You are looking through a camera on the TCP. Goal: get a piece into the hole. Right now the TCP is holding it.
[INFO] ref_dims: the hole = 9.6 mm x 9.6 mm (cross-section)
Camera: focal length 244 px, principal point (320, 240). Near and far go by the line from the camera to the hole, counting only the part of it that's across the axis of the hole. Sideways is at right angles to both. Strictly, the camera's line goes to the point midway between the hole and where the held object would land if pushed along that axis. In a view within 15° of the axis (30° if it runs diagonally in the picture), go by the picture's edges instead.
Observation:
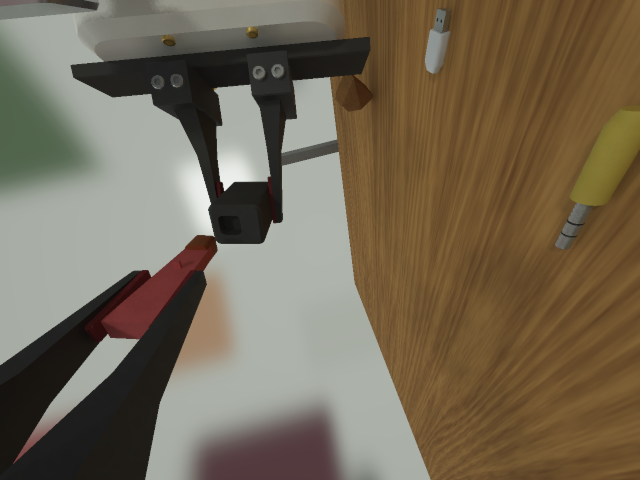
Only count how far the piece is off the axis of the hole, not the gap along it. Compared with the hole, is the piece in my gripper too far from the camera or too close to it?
It's too far from the camera.
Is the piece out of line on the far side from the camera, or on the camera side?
On the far side from the camera, 7.4 mm.
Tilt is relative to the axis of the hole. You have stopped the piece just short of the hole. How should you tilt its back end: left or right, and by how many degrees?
Right, 2.6°
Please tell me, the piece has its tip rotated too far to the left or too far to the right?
Too far to the right.
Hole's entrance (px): (230, 225)
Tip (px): (207, 243)
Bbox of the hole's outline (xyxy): [217, 216, 242, 235]
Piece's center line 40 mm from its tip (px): (144, 315)
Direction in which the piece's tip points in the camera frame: [0.04, -0.50, 0.87]
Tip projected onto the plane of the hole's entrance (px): (215, 232)
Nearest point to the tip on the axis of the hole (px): (223, 236)
